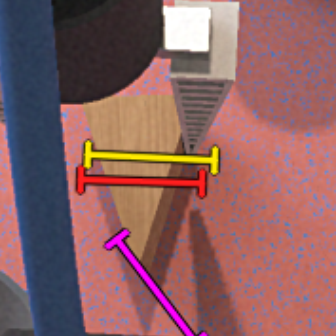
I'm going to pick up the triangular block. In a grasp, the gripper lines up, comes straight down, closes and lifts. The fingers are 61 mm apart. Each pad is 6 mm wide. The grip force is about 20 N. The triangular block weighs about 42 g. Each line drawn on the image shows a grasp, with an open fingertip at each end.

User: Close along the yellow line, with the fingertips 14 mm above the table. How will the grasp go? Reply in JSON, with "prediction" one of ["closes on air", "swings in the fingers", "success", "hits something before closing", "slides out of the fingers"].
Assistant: {"prediction": "success"}
